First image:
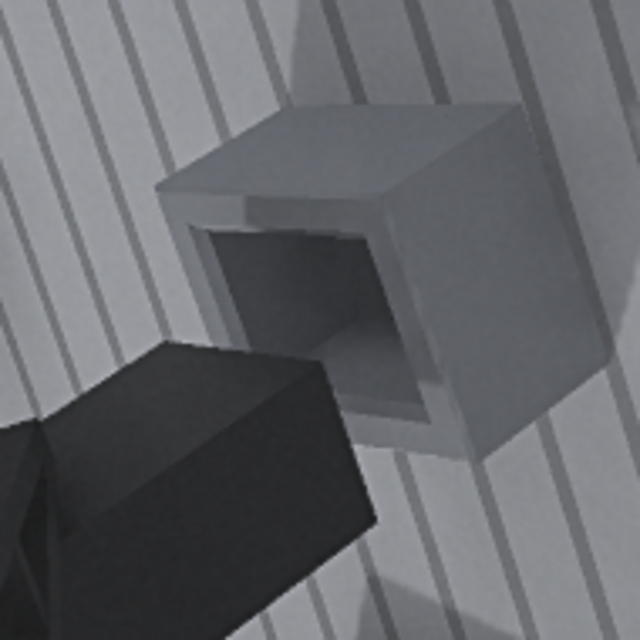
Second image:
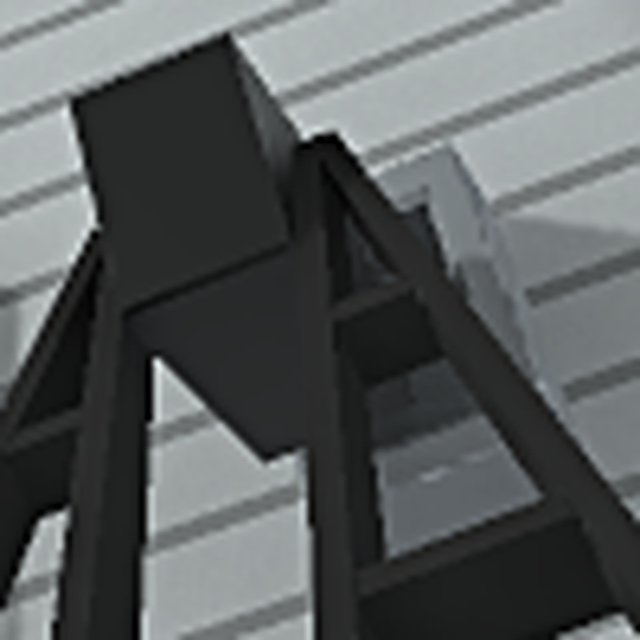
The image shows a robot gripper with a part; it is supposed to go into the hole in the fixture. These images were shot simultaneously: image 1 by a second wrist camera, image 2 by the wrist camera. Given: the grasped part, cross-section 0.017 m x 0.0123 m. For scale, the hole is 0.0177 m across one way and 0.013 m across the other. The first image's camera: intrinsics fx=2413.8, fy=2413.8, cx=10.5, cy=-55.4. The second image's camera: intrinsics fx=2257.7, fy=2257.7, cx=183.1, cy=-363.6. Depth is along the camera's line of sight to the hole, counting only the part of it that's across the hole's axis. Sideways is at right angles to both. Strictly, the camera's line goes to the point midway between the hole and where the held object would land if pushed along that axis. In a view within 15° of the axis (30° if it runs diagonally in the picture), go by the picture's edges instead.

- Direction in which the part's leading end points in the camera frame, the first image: [0.75, -0.38, 0.54]
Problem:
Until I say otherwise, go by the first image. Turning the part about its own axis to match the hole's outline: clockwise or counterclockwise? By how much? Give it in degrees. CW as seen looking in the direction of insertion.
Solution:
Counterclockwise, 1°
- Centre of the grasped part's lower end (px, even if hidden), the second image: (310, 332)
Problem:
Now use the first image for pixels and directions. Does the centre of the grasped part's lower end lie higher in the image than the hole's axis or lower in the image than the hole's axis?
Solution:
Lower
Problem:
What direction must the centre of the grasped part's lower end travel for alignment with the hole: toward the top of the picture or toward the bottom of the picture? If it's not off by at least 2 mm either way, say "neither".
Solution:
Up
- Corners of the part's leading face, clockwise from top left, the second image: (217, 266), (348, 213), (410, 402), (271, 457)
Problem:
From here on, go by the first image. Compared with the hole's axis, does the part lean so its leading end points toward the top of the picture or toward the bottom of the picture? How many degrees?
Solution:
0°
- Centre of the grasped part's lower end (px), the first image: (272, 425)
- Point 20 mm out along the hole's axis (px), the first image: (103, 455)
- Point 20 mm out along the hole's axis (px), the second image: (310, 228)
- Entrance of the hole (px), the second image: (384, 325)
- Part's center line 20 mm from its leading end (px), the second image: (228, 233)
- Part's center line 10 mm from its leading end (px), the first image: (171, 496)
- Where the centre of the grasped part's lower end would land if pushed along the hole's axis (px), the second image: (336, 362)
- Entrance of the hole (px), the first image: (304, 320)
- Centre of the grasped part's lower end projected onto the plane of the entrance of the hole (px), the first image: (338, 379)
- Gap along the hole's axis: 7 mm
